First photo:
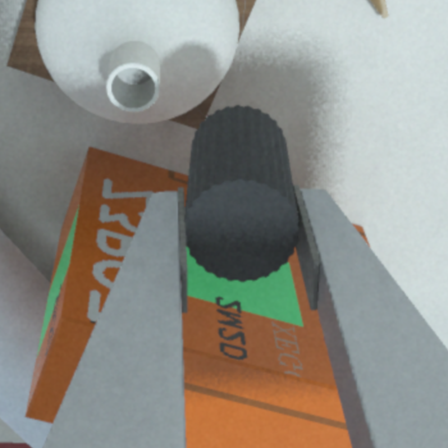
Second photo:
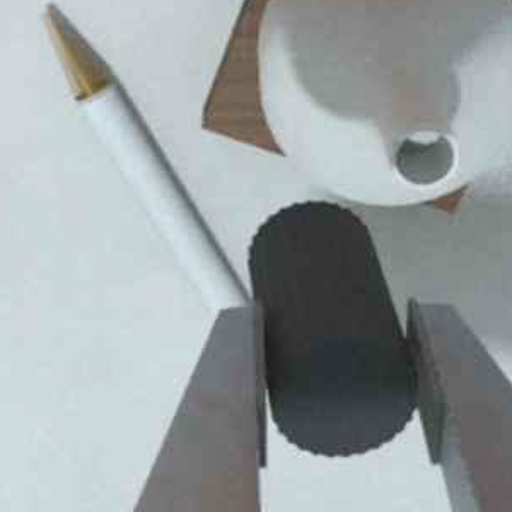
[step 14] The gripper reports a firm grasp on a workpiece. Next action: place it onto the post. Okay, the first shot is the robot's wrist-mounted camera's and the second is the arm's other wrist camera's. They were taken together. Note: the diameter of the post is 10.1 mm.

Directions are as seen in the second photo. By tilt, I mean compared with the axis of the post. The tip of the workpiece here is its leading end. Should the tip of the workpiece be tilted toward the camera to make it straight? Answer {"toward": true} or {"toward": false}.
{"toward": false}

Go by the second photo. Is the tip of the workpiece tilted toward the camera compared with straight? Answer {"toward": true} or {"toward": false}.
{"toward": true}

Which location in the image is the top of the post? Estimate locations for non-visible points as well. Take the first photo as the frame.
x=133, y=88

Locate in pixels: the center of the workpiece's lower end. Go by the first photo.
x=238, y=149

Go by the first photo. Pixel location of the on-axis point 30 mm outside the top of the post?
x=127, y=164

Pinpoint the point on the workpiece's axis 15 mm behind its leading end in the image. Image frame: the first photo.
x=240, y=190

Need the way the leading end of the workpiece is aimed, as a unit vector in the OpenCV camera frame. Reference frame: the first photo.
[0.05, -0.39, 0.92]

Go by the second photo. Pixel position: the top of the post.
x=424, y=158

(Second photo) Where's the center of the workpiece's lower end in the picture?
x=310, y=255

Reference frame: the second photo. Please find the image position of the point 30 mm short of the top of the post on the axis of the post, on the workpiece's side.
x=462, y=259

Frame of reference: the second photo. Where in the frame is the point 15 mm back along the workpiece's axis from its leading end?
x=328, y=328

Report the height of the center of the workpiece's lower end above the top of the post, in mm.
27

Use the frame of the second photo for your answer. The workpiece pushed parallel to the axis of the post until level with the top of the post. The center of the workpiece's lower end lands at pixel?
x=299, y=164

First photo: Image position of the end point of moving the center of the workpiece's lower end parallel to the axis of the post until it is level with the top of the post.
x=227, y=83
